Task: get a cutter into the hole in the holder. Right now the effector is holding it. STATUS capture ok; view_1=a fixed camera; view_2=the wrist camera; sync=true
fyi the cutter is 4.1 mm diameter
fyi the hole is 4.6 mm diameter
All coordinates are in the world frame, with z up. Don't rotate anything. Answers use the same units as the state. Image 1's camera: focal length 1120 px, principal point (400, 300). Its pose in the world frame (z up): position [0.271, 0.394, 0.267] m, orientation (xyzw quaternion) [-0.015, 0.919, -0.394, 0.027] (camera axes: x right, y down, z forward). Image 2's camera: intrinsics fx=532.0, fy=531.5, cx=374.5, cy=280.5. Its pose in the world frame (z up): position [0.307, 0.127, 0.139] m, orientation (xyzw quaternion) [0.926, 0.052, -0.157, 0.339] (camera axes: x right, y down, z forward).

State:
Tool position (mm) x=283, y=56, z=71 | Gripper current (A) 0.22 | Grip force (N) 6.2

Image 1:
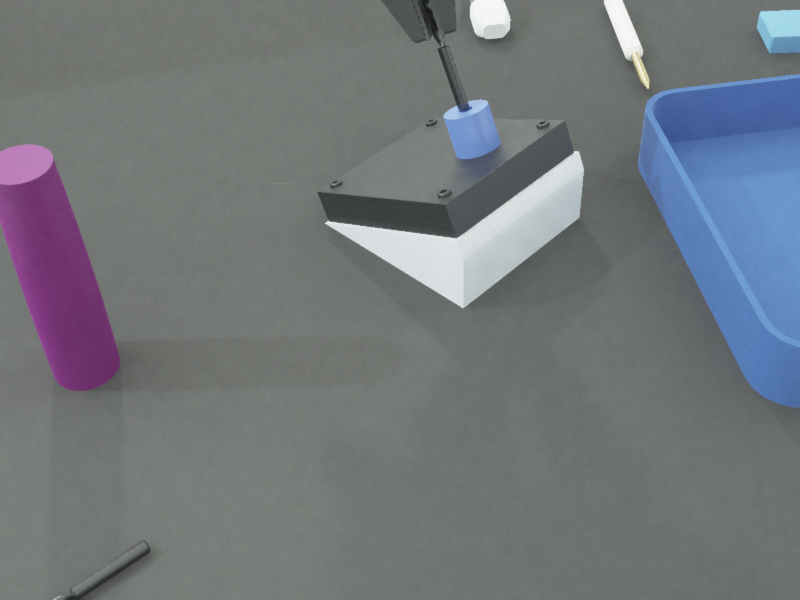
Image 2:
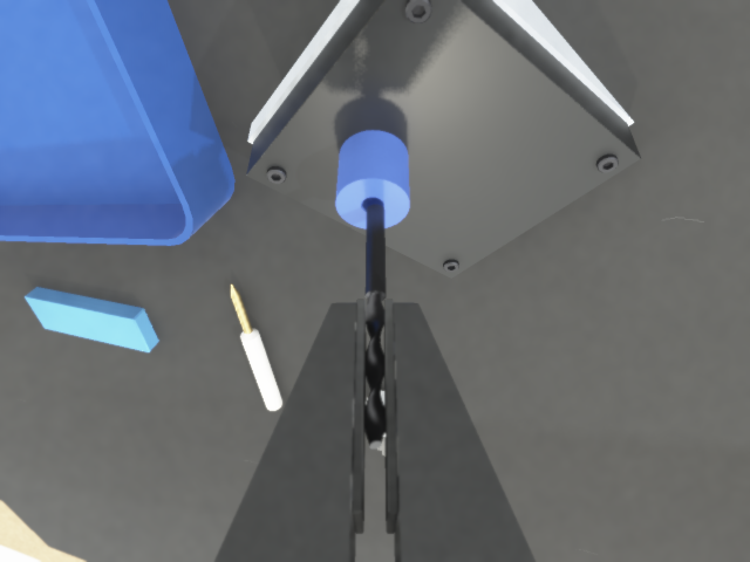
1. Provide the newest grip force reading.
6.2 N
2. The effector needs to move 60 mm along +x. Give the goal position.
x=343, y=56, z=71
